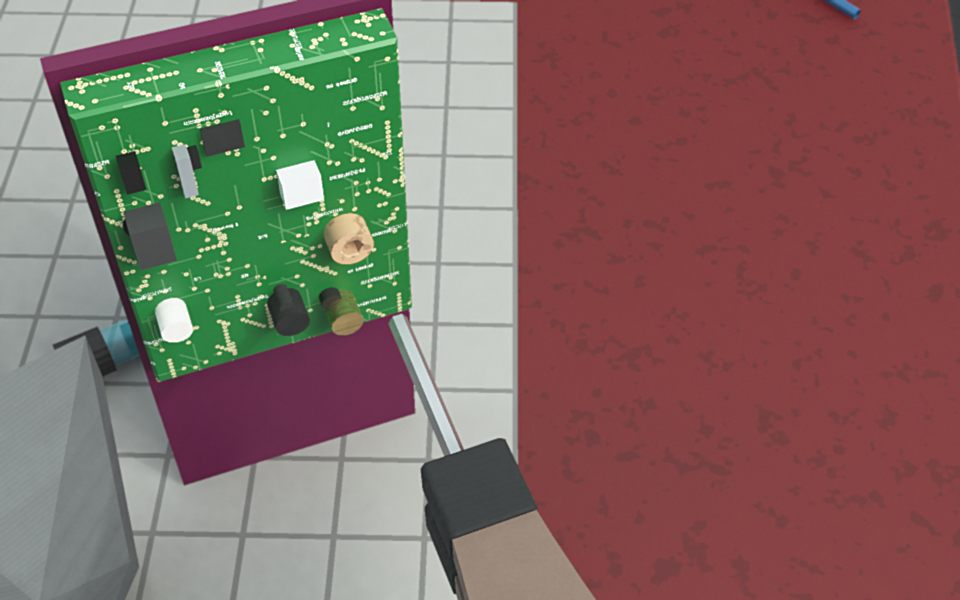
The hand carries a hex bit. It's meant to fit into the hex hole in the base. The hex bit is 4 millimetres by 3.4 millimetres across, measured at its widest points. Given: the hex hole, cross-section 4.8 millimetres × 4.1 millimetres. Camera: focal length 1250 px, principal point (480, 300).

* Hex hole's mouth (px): (352, 248)
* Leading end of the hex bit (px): (397, 319)
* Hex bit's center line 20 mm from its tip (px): (431, 399)
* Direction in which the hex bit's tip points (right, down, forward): [-0.36, -0.75, 0.56]
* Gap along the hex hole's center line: 21 mm
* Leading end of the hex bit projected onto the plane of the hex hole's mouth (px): (364, 244)

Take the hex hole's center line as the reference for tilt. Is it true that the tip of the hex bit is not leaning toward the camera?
No

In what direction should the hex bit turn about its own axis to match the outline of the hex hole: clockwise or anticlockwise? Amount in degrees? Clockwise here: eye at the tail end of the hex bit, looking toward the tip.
Clockwise, 2°

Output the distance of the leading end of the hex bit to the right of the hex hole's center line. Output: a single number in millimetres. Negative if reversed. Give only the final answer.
3

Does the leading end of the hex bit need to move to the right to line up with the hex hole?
No
